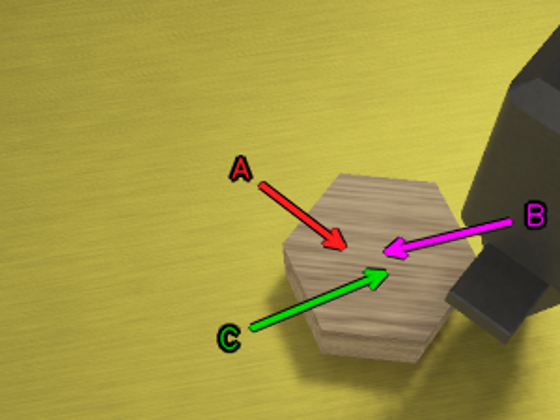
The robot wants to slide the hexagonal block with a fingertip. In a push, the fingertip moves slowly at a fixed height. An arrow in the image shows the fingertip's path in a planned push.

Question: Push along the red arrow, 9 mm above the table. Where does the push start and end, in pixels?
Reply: From [262, 185] to [342, 246]

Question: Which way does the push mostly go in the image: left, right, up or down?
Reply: right

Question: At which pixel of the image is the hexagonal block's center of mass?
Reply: [378, 268]

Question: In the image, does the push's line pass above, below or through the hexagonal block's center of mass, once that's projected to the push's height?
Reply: Through it

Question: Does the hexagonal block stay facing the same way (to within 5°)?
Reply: Yes
